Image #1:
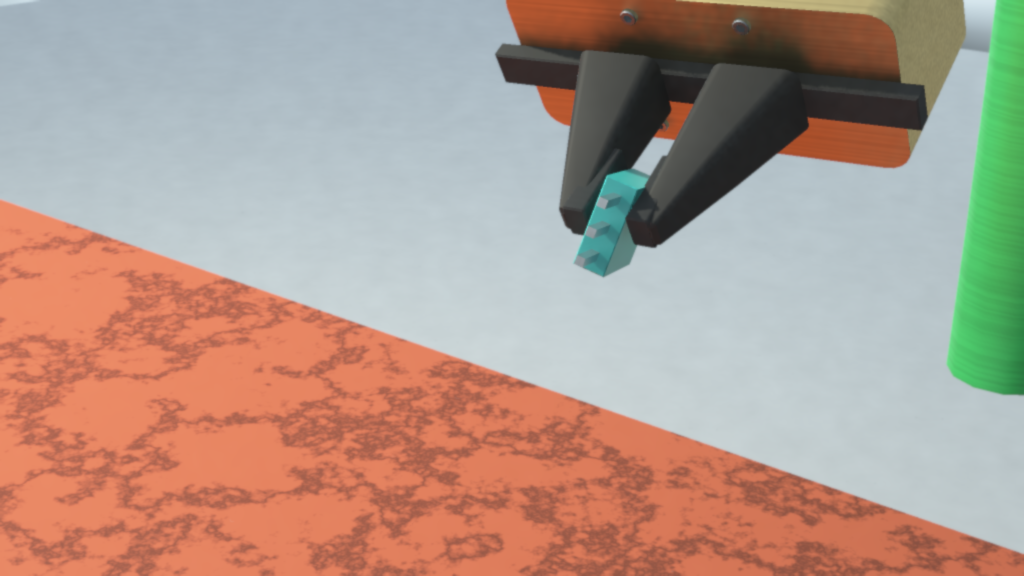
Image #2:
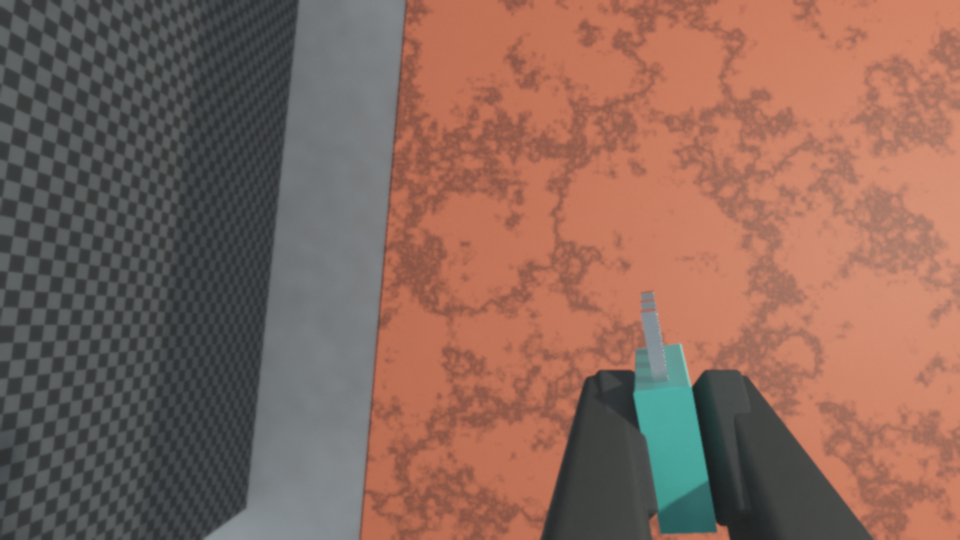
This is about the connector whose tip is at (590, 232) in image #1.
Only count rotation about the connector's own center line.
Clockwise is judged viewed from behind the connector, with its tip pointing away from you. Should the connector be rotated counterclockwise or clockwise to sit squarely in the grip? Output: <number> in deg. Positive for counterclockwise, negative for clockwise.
-16
